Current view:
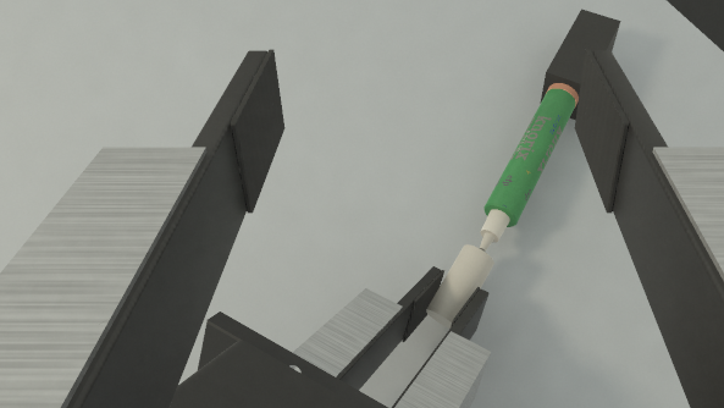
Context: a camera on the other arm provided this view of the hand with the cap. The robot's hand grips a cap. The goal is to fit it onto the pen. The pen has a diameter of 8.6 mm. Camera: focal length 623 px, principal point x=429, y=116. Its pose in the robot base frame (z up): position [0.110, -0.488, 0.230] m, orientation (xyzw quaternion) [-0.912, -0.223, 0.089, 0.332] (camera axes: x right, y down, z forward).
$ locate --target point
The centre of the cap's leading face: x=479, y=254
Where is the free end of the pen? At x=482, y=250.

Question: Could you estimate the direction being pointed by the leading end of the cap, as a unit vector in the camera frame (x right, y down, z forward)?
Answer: [0.51, -0.74, 0.44]

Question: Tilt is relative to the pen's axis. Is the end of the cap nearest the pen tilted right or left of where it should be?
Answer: right

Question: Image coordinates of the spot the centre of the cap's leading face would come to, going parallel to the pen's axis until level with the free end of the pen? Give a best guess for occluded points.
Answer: x=482, y=248

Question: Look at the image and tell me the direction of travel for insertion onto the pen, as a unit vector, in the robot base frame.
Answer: [0.00, 1.00, 0.00]

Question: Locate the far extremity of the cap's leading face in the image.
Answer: x=476, y=259

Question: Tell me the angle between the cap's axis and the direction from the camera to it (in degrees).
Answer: 72

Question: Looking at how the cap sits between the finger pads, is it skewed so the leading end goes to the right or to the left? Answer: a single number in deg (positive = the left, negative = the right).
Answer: -3

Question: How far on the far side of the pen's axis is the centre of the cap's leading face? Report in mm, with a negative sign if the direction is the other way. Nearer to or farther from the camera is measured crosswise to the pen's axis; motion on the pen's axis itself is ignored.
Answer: -1.3

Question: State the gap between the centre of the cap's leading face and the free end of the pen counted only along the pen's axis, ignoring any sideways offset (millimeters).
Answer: 2.9

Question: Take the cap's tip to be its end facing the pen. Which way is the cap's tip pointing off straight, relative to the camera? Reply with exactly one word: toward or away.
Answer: toward

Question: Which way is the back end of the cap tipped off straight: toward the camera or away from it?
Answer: The back end is tipped away from the camera.

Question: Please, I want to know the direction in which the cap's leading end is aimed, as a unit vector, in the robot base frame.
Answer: [0.06, 0.99, 0.13]

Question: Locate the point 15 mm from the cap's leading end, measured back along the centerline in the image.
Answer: x=459, y=288

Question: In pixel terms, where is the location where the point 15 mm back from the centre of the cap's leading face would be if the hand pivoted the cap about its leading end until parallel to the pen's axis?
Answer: x=461, y=287

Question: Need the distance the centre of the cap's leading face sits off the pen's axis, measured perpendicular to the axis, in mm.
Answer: 1.3
